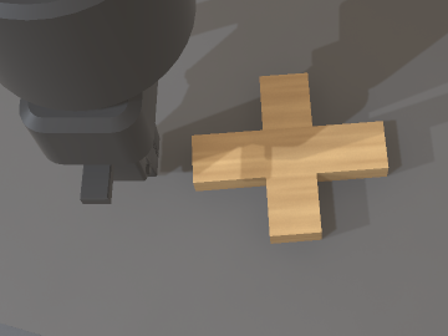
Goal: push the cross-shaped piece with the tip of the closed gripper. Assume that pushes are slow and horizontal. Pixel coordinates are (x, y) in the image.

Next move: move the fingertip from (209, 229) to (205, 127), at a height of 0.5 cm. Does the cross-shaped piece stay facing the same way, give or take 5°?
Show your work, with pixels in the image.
In the image, it goes mostly up.
The center of mass is at (289, 156).
The push's line passes left of the center of mass.
Pushing up, left of the center of mass, turns it clockwise.
Answer: No.
